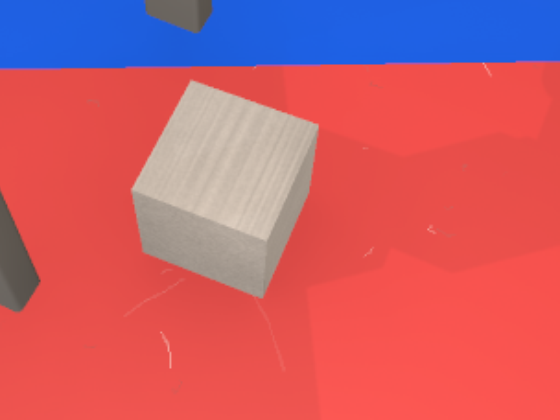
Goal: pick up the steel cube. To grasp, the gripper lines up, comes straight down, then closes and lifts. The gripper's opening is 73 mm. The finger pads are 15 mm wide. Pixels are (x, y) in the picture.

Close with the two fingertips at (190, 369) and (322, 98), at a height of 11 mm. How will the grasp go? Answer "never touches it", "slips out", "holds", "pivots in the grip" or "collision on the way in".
holds
